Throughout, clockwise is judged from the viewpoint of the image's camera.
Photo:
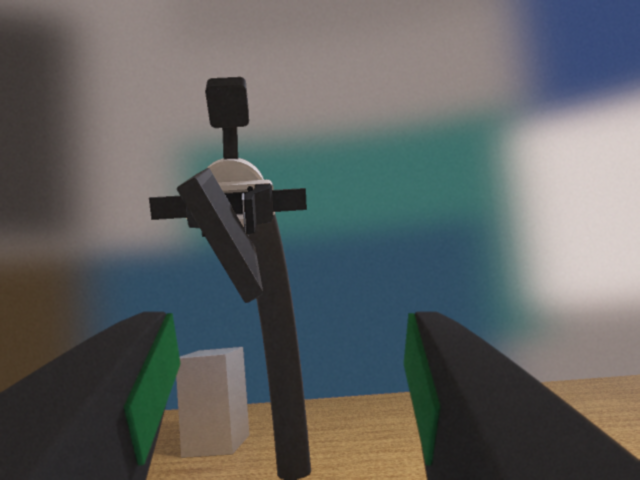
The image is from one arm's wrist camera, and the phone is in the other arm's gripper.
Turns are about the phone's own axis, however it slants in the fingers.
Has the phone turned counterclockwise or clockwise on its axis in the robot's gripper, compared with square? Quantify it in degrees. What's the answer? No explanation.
counterclockwise, 25.2 degrees
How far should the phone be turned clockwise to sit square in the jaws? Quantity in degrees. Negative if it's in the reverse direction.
+25.2
